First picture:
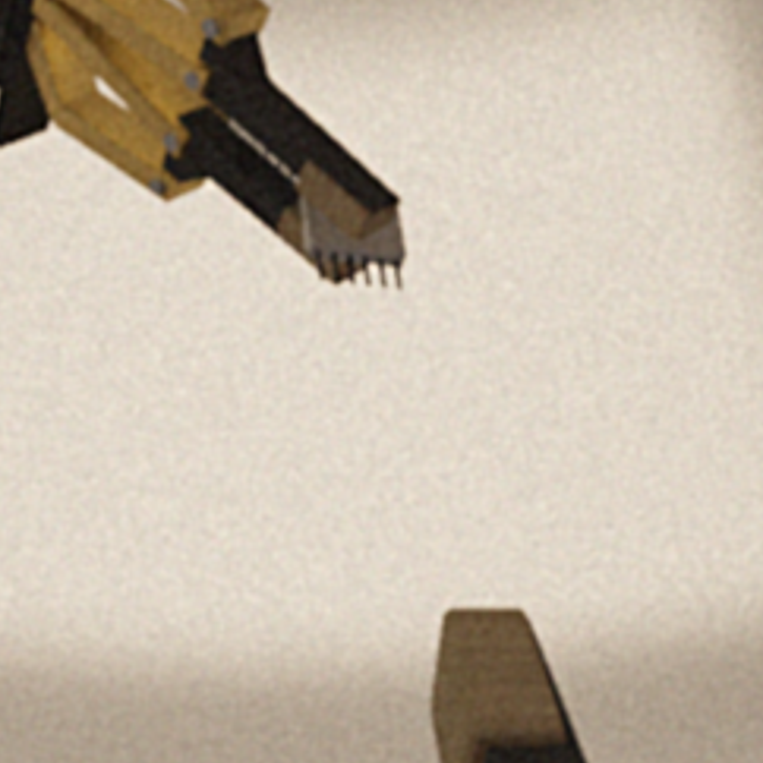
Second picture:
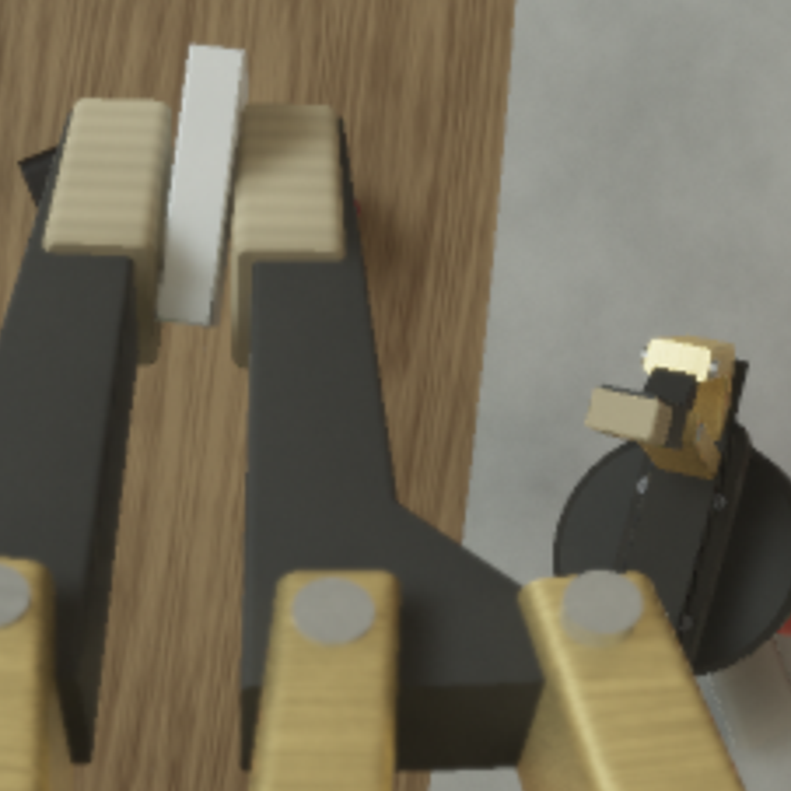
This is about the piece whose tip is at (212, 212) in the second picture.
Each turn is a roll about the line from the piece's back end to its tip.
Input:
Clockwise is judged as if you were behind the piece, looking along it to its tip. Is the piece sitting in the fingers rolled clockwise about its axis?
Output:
Yes

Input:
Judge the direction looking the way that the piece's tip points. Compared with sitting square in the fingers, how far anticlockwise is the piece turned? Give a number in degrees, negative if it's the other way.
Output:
-6

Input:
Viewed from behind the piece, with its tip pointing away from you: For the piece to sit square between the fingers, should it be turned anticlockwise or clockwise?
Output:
Anticlockwise

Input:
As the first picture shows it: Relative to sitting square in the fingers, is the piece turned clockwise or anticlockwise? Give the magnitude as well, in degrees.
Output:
Anticlockwise, 6°
